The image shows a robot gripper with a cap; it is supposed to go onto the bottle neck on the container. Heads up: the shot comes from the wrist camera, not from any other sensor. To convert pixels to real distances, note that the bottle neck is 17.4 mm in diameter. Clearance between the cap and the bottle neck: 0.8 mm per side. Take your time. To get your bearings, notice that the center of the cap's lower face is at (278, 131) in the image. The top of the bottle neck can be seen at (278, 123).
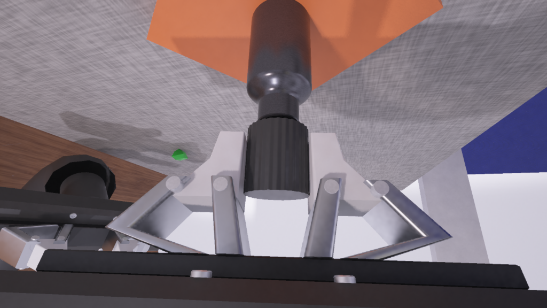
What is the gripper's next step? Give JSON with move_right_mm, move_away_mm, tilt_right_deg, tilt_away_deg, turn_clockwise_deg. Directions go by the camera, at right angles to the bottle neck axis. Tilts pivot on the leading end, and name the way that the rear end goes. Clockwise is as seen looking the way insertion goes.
{"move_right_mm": 0.0, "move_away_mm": -0.1, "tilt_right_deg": 0, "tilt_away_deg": 0, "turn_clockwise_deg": 0}
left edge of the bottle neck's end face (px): (257, 123)
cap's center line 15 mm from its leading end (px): (277, 166)
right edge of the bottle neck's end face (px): (299, 124)
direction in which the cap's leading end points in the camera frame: [0.03, -0.94, 0.33]
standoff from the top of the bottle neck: 3.5 mm
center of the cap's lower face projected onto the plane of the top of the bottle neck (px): (278, 123)
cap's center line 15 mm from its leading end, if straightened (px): (277, 166)
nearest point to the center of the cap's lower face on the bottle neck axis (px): (278, 131)
